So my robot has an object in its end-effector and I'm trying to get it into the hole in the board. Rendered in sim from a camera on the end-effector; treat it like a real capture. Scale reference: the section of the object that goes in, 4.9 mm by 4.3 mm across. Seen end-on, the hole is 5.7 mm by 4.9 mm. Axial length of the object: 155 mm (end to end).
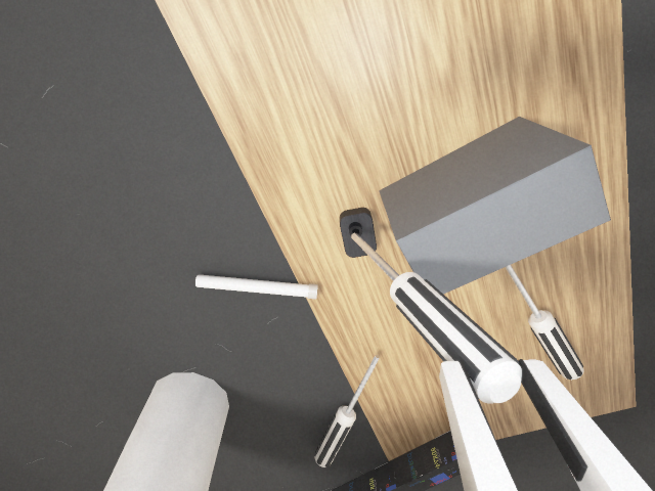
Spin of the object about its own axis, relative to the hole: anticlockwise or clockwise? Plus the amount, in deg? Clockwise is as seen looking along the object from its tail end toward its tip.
Unclear from this view: somewhere between 15° clockwise and 24° anticlockwise. A closer look or another angle would help.
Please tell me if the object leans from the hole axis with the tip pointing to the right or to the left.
left
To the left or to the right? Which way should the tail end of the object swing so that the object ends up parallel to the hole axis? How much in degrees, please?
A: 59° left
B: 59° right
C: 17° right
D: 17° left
D
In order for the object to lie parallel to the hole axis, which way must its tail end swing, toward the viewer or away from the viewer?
away
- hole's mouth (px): (355, 231)
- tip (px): (354, 235)
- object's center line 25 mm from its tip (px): (367, 249)
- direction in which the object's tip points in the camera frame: [-0.29, -0.38, 0.88]
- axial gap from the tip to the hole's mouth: 5 mm
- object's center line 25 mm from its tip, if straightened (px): (356, 252)
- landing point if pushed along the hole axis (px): (353, 232)
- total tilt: 18°
